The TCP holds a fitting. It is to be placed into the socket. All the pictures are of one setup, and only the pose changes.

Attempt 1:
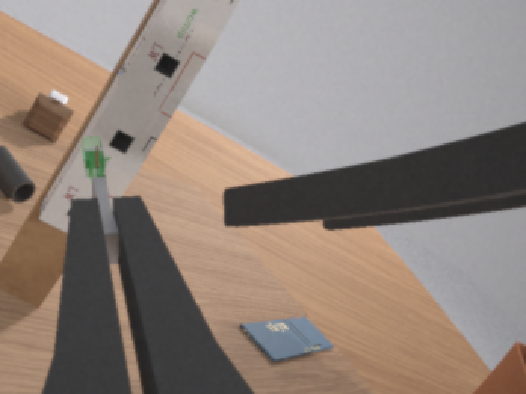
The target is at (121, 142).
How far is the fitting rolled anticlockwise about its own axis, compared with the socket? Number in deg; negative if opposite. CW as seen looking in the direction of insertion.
30
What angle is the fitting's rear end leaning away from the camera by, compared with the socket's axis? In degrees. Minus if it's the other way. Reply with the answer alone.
3
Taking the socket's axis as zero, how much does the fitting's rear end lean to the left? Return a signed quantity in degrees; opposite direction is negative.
-5
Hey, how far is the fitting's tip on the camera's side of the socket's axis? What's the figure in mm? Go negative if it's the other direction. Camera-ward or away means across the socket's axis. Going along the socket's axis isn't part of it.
4.8
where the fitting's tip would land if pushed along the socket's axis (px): (91, 128)

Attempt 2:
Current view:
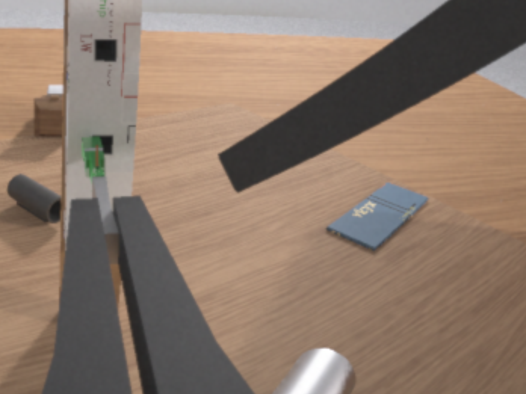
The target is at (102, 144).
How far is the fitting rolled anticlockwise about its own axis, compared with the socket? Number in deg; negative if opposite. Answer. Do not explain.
3
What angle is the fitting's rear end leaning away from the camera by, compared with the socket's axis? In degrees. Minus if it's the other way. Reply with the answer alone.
-1
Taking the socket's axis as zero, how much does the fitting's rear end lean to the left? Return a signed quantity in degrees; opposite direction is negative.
0
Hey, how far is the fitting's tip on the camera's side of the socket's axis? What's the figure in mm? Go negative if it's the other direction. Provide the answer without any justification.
0.8
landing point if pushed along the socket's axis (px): (90, 144)

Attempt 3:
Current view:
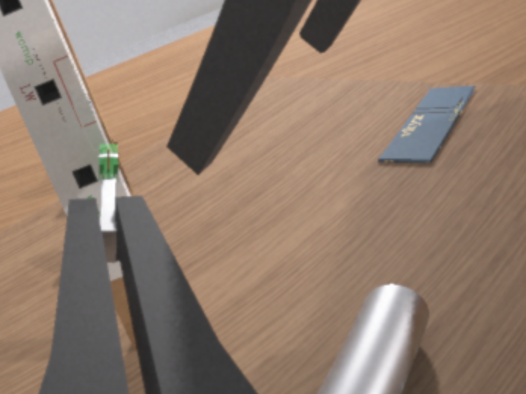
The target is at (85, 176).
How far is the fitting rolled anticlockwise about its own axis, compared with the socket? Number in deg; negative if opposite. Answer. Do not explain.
-21
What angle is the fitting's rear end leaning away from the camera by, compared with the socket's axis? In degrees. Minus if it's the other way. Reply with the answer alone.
1
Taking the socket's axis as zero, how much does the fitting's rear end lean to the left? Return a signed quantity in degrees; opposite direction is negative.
4
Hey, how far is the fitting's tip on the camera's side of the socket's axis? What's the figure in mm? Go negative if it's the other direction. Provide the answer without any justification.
7.7
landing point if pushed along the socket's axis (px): (108, 148)

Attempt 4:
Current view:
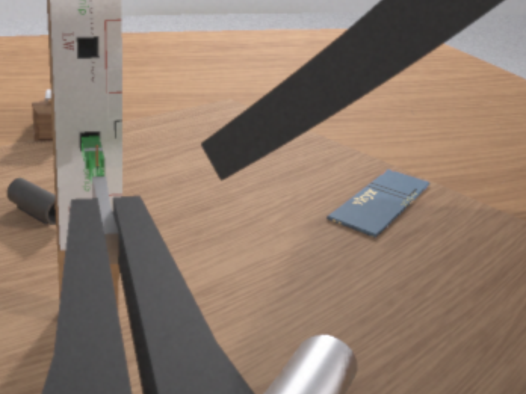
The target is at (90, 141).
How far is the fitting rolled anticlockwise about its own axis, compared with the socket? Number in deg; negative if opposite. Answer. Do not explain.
0
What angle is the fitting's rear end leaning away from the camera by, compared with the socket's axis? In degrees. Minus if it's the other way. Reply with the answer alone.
0
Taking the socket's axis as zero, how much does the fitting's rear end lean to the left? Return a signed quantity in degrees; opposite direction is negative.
0
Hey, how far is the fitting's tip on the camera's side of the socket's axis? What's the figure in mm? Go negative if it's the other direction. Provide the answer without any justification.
0.0
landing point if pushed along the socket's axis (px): (90, 141)

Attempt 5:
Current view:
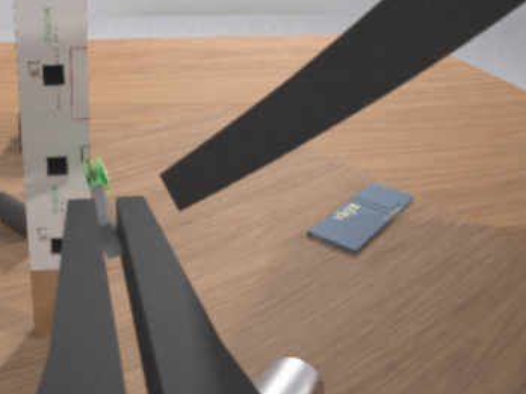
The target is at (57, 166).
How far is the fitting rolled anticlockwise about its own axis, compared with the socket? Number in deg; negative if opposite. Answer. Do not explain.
20
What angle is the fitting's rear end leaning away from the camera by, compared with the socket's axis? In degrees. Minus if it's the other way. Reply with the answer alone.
-9
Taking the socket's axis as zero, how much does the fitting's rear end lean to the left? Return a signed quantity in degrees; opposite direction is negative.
1
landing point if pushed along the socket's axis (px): (94, 162)
